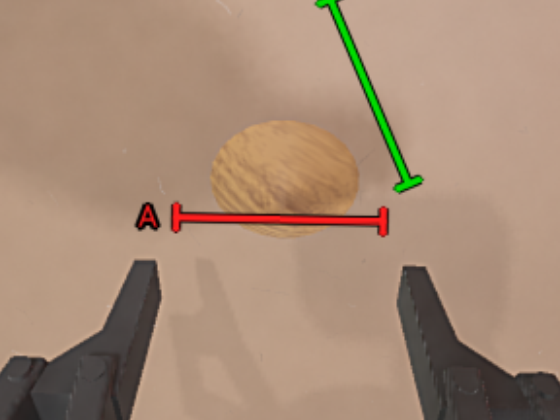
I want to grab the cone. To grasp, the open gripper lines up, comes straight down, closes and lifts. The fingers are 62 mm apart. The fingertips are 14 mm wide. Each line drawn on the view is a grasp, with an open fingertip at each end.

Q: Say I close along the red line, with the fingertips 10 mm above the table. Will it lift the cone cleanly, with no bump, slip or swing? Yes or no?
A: No
